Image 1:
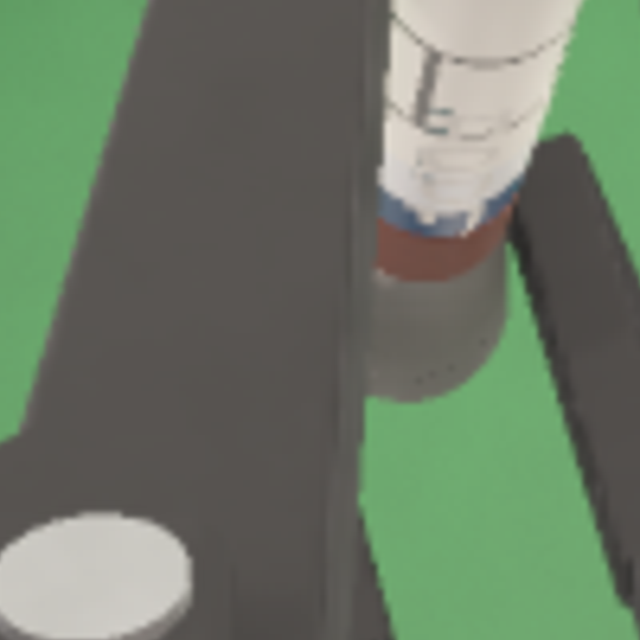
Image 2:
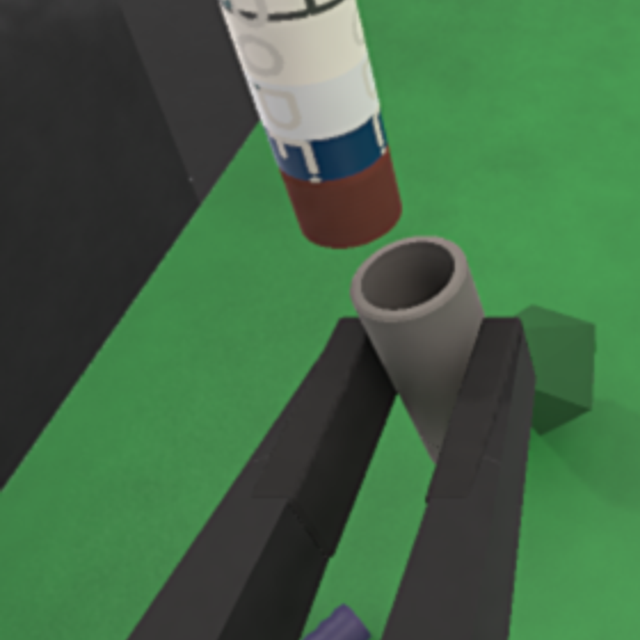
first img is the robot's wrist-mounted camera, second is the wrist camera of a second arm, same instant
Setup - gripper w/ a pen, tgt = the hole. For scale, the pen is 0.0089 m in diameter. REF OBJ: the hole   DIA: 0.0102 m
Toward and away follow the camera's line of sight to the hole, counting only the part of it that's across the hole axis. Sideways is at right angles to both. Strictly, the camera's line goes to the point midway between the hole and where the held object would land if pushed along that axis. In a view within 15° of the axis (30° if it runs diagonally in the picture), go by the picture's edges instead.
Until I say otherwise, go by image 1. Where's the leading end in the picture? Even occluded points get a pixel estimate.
(422, 198)
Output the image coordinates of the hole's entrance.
(390, 162)
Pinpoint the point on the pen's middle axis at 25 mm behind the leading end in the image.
(463, 36)
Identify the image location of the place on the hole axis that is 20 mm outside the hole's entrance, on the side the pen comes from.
(377, 60)
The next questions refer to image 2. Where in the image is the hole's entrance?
(408, 274)
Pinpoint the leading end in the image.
(354, 221)
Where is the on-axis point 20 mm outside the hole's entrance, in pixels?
(351, 137)
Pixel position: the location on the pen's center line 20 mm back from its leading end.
(302, 42)
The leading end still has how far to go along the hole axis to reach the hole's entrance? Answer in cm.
1.4 cm
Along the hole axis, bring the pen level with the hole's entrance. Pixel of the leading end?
(396, 315)
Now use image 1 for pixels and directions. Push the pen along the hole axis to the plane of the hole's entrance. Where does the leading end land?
(428, 262)
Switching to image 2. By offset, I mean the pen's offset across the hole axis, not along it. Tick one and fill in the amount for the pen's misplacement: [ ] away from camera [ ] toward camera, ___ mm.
Toward camera, 5 mm
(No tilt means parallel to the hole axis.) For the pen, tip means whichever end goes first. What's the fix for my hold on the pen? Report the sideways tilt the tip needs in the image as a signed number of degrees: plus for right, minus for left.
6°
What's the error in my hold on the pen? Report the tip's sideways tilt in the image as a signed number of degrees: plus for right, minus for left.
-6°
